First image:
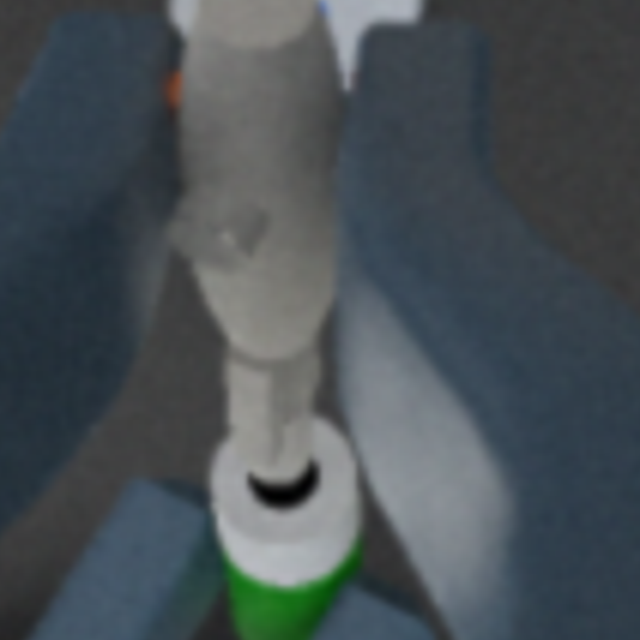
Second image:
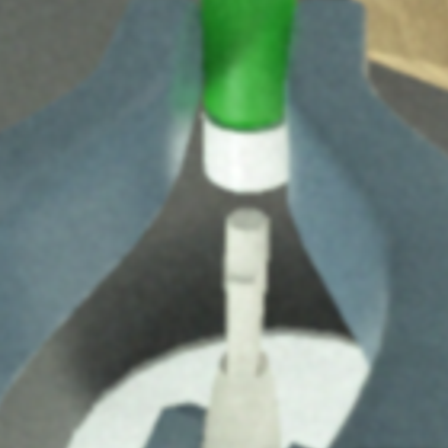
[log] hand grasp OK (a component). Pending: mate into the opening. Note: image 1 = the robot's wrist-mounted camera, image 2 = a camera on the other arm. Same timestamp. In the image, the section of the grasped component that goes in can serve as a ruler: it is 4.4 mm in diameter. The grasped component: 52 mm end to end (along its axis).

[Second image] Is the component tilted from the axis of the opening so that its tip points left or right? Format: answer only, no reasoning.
Right
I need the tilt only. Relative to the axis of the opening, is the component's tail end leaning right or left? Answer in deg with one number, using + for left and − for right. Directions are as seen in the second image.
+2
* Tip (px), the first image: (277, 452)
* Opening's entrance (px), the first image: (284, 477)
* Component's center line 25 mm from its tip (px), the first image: (269, 268)
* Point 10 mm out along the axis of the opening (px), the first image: (276, 411)
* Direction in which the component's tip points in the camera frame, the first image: [-0.03, 0.62, 0.78]
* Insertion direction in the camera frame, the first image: [0.01, 0.63, 0.77]
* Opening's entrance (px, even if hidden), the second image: (251, 165)
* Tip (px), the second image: (247, 220)
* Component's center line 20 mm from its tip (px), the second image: (244, 368)
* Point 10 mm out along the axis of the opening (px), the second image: (253, 243)
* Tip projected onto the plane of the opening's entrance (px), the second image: (246, 170)
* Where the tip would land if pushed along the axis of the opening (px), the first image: (282, 493)
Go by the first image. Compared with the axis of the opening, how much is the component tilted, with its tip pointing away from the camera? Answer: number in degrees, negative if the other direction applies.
+1
